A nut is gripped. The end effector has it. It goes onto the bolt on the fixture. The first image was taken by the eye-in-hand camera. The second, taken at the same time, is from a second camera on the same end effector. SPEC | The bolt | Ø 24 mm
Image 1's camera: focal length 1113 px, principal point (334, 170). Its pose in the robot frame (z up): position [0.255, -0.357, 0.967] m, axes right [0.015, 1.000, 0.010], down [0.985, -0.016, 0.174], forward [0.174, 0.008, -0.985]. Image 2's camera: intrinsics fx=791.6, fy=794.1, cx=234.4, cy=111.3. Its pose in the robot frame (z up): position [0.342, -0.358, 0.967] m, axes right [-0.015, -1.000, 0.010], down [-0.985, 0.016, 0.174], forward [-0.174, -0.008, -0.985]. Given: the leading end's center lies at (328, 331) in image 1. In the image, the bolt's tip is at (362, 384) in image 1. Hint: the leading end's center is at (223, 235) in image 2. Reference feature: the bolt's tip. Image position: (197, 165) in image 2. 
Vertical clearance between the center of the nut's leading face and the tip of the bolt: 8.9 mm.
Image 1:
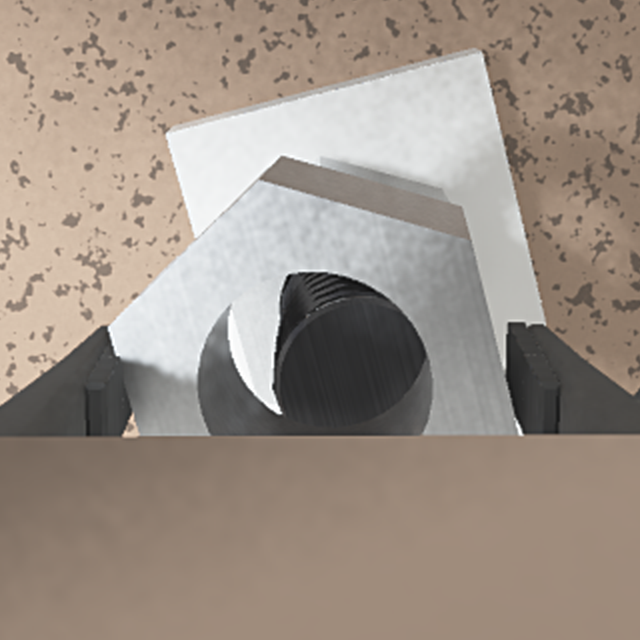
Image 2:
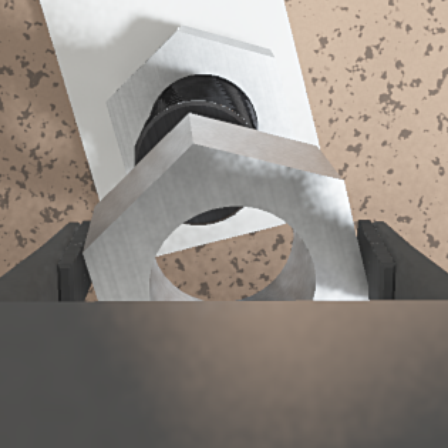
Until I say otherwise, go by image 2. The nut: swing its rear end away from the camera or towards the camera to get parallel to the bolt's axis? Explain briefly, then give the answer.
Leading end at (223, 235)
20 mm back along its center line: (232, 285)
If it were straight, that would be at (222, 280)
The difference has a component of 3.7 px away from the camera
At about 6.52 px/mm, that's 3.7 / 6.52 = 0.6 mm
Its rear end leans asin(0.6 / 20) = 2° that way, so its leading end points towards the camera
Answer: Towards

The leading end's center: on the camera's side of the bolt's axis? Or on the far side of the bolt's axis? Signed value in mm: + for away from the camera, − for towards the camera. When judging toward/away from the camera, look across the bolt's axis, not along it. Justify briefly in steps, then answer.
Image 2: leading end at (223, 235), bolt at (197, 165)
Image 1: leading end at (328, 331), bolt at (362, 384)
Let g be the gap along the axis, d the offset away from image 2's camera, and s the offset to the right in image 2
s ≈ 5.2 mm
In image 2 it looks 11.2 mm out along the axis: 0.24 g + 0.97 d - 0.07 s = 11.2
In image 1 it looks -6.6 mm out along the axis: 0.36 g - 0.92 d - 0.16 s = -6.6
Solving: g = 8.8 mm, d = 9.7 mm
Answer: 9.7

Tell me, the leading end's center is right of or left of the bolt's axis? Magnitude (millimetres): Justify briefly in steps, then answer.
Leading end at (223, 235), bolt at (197, 165)
Gap along the axis ≈ 8.9 mm
Pushed straight on, it lands at (223, 219)
Its miss has a component of 29.1 px right
Scale that way ≈ 5.54 px/mm
Offset = 29.1 / 5.54 = 5.3 mm
Answer: 5.3 mm right
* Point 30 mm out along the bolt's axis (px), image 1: (372, 488)
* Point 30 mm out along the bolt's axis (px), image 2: (190, 216)
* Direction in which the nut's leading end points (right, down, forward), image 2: [-0.09, -0.21, 0.97]
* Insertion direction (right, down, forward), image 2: [-0.01, -0.17, 0.98]
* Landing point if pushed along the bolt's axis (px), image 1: (328, 309)

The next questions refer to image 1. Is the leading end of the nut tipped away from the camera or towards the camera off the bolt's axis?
Away

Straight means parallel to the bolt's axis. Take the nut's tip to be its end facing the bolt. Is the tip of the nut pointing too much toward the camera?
No
